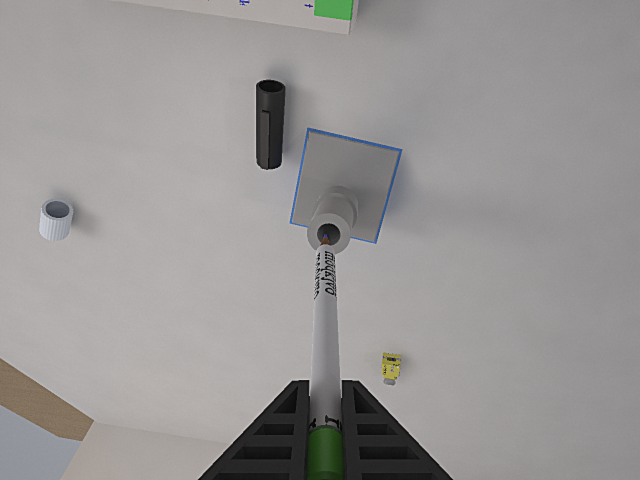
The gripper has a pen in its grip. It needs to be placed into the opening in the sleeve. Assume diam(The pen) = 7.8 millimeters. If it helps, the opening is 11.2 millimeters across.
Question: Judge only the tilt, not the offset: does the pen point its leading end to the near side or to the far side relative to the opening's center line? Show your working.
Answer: Leading end at [325, 235]
50 mm back along its center line: [325, 298]
If it were straight, that would be at [310, 281]
The difference has a component of 12.6 px to the far side
At about 2.6 px/mm, that's 12.6 / 2.6 = 4.8 mm
Its back end leans asin(4.8 / 50) = 6° that way, so its leading end points to the near side
Final answer: Near side

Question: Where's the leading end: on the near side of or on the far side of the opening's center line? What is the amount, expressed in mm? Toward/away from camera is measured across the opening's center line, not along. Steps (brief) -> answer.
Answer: Leading end at [325, 235], opening at [328, 234]
Gap along the axis ≈ 4.0 mm
Pushed straight in, it lands at [326, 232]
Its miss has a component of 1.4 px to the near side
Scale that way ≈ 2.01 px/mm
Offset = 1.4 / 2.01 = 0.7 mm
Final answer: 0.7 mm to the near side

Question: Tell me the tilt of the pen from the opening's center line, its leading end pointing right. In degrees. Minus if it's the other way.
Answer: -8

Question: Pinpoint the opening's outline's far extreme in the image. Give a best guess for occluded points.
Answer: [325, 245]

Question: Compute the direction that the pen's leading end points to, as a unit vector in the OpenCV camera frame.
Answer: [0.00, -0.46, 0.89]

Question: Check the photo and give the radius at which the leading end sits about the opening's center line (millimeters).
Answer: 1.5
